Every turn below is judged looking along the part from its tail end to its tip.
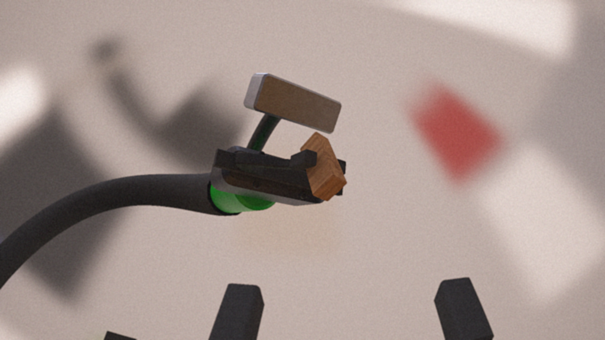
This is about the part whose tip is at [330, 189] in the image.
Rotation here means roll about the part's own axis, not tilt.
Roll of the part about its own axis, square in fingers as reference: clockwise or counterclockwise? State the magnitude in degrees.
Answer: 10 deg counterclockwise

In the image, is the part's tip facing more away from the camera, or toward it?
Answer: toward

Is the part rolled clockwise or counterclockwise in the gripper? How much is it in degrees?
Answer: 10 deg counterclockwise
